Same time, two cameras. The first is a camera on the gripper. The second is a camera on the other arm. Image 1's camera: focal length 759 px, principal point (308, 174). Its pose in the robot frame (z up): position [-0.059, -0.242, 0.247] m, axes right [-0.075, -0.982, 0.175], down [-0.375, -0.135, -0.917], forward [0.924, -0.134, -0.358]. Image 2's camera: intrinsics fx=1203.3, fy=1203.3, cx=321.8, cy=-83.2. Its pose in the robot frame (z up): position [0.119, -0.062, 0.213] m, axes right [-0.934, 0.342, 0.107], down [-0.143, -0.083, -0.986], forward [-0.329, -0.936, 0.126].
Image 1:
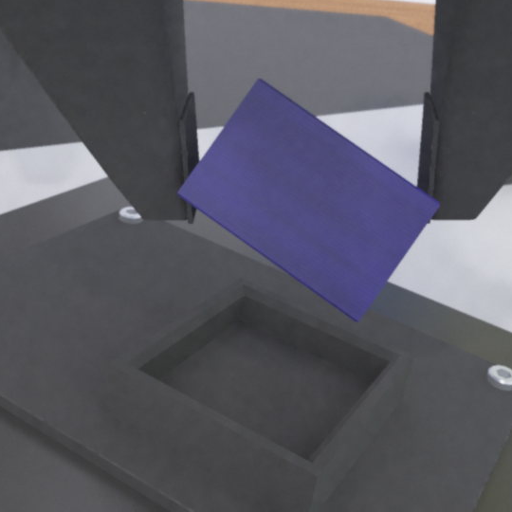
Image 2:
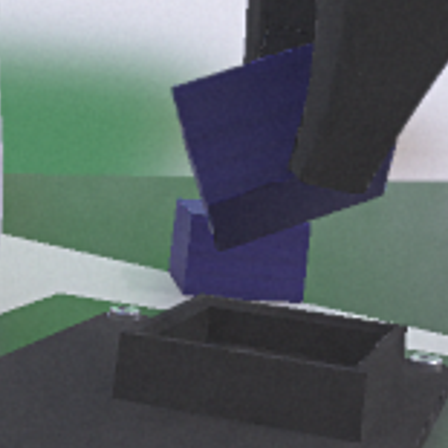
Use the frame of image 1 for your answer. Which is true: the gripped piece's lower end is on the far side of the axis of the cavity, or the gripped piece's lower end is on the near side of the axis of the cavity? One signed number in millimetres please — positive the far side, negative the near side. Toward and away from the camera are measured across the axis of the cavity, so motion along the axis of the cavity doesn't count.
-2.0
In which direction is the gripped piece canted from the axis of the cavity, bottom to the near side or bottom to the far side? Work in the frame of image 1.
near side
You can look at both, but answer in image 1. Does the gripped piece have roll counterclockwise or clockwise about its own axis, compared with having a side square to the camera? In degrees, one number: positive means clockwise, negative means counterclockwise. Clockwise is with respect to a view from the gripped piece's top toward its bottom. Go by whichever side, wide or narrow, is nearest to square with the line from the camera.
+2
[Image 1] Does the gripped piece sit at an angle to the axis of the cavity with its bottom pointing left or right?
left
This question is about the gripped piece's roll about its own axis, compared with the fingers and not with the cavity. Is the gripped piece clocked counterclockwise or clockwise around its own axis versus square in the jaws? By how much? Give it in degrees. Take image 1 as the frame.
clockwise, 3 degrees
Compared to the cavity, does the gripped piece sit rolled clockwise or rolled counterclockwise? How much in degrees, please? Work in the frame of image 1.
counterclockwise, 17 degrees
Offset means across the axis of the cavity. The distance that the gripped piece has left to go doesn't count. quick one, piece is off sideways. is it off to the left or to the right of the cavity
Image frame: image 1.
to the left
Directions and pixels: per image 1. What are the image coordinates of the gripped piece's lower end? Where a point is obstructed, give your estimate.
(275, 252)
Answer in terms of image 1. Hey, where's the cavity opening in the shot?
(272, 359)
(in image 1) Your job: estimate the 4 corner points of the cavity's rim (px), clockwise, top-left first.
(137, 362), (245, 289), (391, 355), (308, 453)
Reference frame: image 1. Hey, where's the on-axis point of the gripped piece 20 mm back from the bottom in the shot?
(346, 151)
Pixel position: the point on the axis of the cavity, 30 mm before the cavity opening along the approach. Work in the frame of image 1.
(301, 202)
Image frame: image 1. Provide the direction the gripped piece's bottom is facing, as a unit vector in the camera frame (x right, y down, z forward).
[-0.57, 0.82, -0.02]
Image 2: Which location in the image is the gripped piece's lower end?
(303, 200)
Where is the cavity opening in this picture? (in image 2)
(274, 328)
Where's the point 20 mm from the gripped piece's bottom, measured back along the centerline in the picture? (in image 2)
(265, 92)
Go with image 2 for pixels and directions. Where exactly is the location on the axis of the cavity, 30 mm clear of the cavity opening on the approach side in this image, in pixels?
(293, 145)
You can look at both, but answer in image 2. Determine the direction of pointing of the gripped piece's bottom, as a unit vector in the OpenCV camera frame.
[0.33, 0.83, -0.44]
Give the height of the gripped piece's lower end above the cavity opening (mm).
21.4 mm
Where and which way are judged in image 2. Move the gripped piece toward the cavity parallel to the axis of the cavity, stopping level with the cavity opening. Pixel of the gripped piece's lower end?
(289, 333)
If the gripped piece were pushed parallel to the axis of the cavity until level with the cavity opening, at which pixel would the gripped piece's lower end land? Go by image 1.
(255, 363)
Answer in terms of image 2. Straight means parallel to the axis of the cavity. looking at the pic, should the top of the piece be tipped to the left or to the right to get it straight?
right
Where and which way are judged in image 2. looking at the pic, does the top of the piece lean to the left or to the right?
left
